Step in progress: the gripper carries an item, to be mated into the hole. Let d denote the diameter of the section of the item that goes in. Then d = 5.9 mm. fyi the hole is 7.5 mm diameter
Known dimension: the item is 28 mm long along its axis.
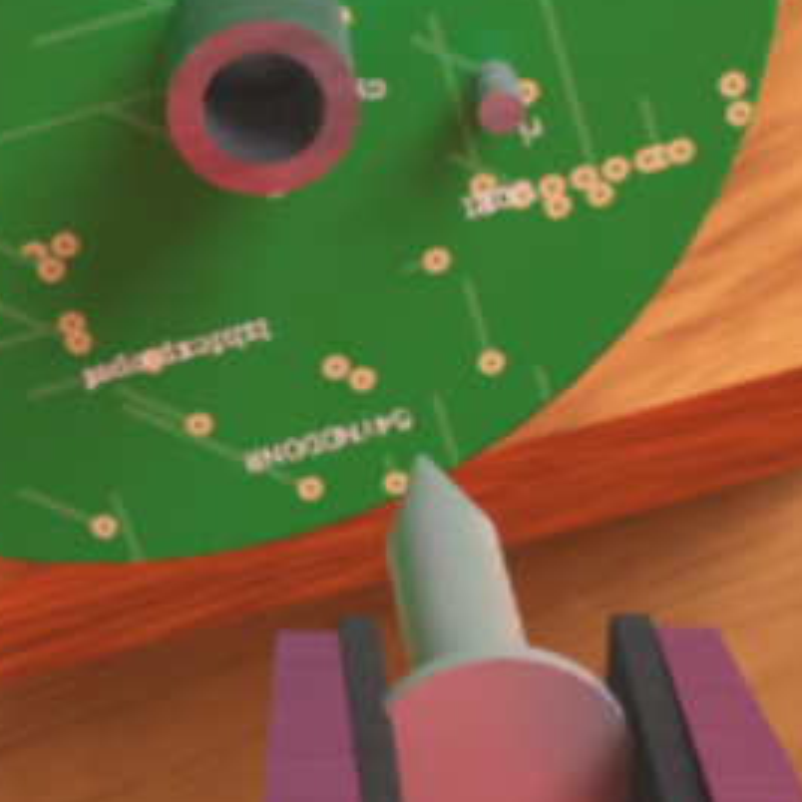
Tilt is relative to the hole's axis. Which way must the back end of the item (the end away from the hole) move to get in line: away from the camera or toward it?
Away from the camera
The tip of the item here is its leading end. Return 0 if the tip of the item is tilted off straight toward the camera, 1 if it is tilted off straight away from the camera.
1
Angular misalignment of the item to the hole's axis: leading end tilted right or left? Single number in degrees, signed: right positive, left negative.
-2
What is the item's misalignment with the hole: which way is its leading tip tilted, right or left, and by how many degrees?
Left, 2 degrees
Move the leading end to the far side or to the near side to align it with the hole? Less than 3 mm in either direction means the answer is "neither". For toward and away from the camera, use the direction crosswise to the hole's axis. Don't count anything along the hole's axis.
Near side
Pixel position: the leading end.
(421, 462)
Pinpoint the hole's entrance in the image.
(263, 108)
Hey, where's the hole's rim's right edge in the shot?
(325, 99)
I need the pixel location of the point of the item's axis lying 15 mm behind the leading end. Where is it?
(457, 614)
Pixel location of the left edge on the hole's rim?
(201, 117)
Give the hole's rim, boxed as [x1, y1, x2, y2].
[201, 51, 325, 164]
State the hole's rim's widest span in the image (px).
125
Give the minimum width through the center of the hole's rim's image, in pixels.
113
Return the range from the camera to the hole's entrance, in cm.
15.7 cm
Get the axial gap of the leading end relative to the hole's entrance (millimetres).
16
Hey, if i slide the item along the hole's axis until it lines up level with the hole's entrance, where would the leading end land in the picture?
(394, 317)
